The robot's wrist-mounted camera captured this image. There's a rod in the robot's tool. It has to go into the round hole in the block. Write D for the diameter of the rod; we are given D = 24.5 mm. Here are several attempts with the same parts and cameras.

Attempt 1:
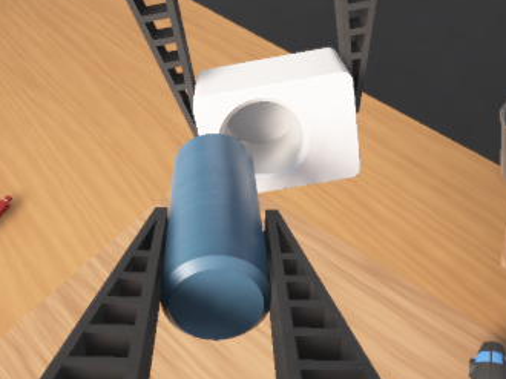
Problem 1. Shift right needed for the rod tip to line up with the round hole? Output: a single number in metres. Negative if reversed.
+0.0165
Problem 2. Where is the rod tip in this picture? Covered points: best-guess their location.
[213, 166]

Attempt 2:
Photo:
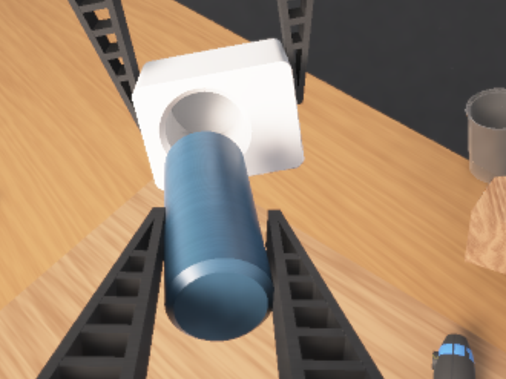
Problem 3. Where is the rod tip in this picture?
[204, 163]
